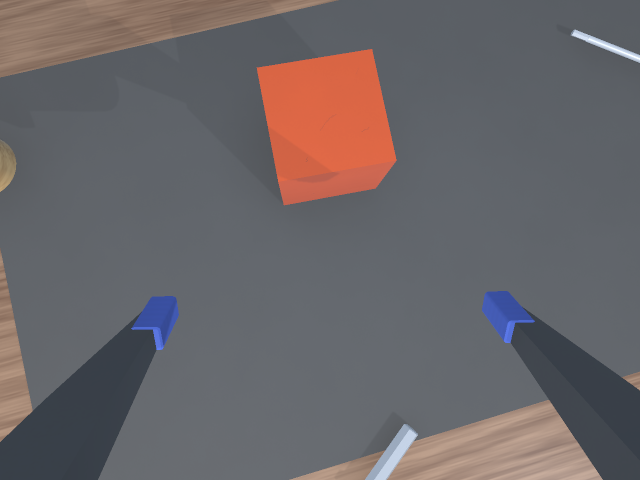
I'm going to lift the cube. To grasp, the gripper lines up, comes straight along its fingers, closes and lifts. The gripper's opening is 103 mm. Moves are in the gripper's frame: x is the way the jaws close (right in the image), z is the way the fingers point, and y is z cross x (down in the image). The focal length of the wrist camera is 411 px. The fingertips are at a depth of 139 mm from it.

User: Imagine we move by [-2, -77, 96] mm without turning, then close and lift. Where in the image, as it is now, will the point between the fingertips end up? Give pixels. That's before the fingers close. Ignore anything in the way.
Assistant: [318, 55]

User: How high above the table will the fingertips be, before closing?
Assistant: 57 mm

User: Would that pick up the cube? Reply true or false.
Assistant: false
